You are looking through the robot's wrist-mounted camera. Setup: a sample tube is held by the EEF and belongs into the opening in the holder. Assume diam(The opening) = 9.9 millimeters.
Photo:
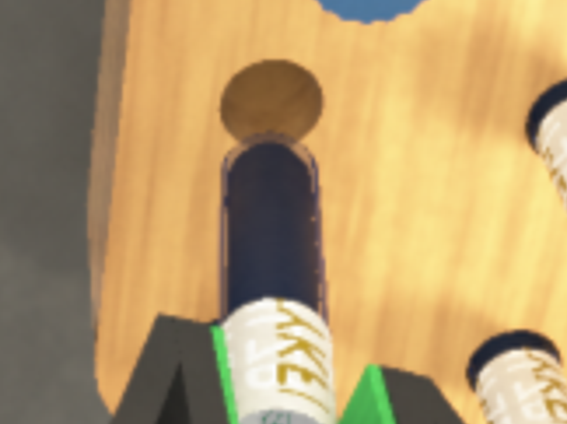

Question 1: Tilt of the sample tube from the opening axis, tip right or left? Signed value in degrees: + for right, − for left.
5
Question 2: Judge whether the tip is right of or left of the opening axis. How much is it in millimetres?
left, 1.6 mm
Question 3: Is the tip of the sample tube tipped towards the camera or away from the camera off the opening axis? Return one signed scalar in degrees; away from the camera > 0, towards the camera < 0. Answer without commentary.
2
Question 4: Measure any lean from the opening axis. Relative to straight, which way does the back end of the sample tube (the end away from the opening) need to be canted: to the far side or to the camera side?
Far side
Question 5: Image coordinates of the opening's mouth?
(271,105)
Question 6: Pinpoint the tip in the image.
(268,170)
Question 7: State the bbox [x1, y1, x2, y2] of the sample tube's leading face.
[225, 132, 313, 207]
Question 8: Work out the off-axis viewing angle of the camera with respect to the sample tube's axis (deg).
30°
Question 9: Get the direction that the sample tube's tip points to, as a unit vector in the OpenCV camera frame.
[0.10, -0.54, 0.83]
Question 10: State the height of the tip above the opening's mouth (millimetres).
9.8 mm
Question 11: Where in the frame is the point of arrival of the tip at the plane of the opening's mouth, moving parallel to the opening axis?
(257,118)
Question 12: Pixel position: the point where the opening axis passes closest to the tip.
(283,157)
